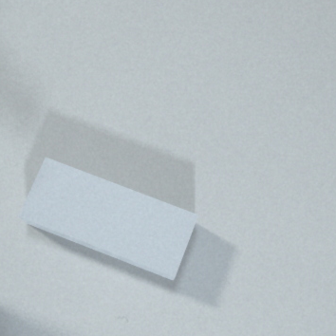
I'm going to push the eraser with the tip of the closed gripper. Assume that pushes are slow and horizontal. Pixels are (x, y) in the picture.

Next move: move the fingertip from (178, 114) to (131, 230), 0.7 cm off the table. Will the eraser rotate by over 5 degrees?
Yes.
